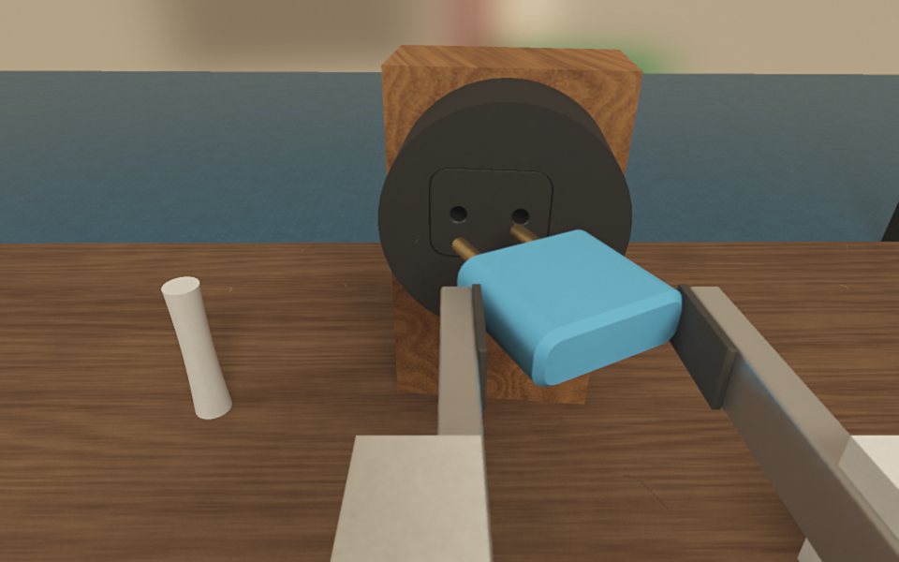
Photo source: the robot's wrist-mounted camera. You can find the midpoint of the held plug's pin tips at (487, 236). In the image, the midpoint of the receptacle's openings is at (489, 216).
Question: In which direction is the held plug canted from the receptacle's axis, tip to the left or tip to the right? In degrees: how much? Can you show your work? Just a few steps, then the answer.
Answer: Tip at (487, 236)
50 mm back along its center line: (602, 331)
If it were straight, that would be at (481, 341)
The difference has a component of 124.0 px to the right
At about 4.69 px/mm, that's 124.0 / 4.69 = 26.4 mm
Its tail end leans asin(26.4 / 50) = 32° that way, so its tip points to the left
=> Left, 32°
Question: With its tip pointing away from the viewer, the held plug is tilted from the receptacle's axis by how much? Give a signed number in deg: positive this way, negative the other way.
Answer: -1
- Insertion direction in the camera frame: [0.09, -0.51, 0.85]
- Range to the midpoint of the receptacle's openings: 17.6 cm
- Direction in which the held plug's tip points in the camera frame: [-0.45, -0.48, 0.75]
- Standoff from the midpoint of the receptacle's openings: 13.9 mm
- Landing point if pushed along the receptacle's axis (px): (488, 216)
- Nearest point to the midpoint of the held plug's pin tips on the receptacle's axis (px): (488, 236)
